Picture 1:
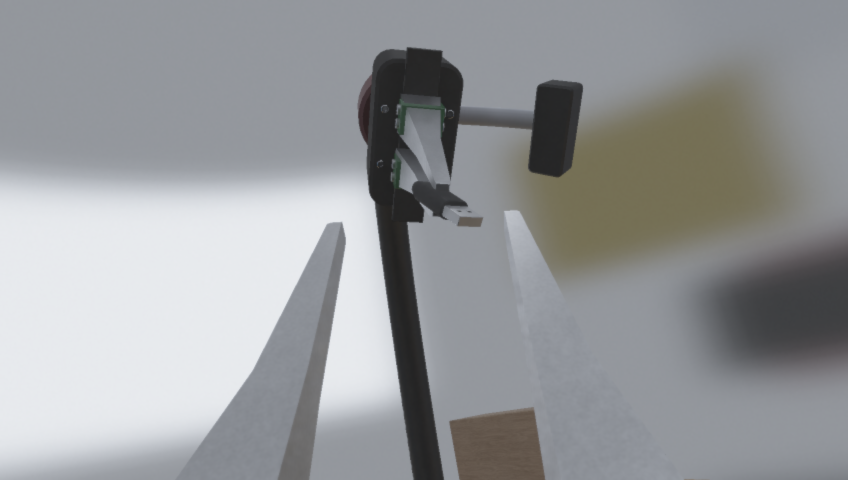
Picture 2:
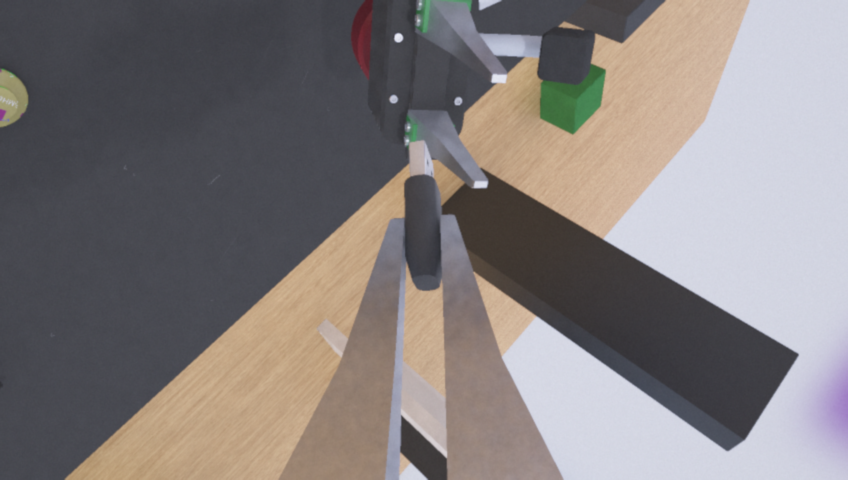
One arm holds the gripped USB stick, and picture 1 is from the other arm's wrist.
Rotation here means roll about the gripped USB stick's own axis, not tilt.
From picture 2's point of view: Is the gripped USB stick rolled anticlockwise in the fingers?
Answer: yes
